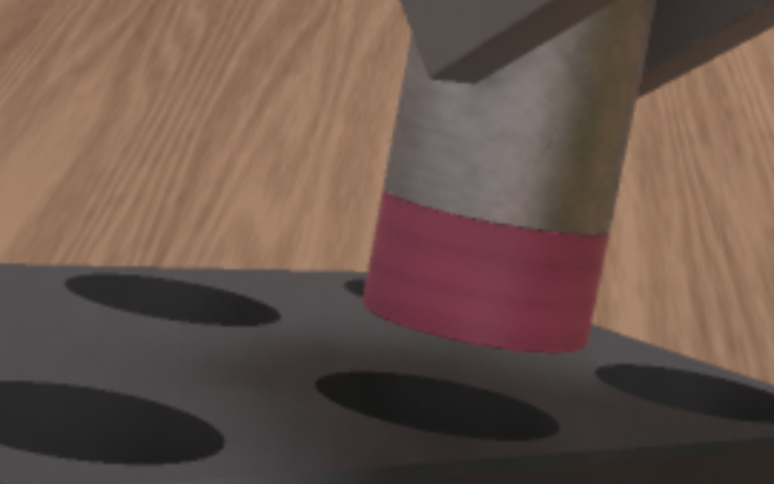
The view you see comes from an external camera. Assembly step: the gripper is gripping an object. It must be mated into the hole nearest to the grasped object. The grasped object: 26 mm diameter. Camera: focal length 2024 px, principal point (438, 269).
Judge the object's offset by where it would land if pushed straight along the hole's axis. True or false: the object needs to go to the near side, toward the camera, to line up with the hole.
True

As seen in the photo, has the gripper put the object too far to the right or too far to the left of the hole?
It has put it too far to the right.

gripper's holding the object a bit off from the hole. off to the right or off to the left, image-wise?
to the right

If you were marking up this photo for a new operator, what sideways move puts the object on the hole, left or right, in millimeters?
Left, 2.4 mm
